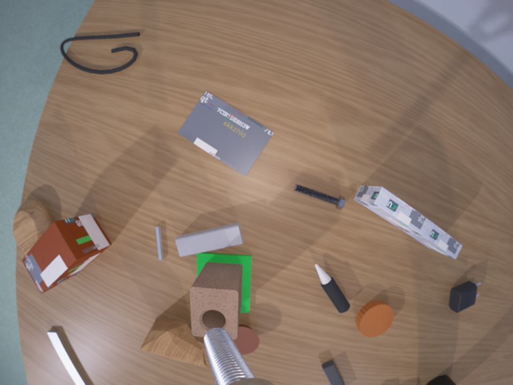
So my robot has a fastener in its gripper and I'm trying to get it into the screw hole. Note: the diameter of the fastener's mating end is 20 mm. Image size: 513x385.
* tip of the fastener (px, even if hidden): (217, 339)
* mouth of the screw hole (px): (213, 321)
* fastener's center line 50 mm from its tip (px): (229, 369)
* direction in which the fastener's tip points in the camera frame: [-0.27, 0.20, 0.94]
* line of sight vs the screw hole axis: 32°
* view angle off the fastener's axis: 22°
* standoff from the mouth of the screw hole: 30.7 mm
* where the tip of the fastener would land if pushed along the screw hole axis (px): (222, 319)
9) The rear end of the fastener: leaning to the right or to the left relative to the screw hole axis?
right
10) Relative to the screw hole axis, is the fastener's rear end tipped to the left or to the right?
right
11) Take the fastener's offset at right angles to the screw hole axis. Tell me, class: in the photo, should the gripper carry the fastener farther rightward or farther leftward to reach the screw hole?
It should carry it farther leftward.
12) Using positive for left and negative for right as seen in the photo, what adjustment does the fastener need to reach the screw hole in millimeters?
+6.6 mm
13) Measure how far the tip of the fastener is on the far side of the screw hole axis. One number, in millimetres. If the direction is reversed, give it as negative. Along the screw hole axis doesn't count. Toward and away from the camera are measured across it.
-4.5
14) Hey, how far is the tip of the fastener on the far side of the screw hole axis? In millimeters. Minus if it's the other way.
-4.5
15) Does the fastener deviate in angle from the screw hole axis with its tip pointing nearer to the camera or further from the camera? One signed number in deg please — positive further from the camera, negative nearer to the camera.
+18
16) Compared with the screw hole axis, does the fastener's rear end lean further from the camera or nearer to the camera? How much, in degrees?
nearer, 18°
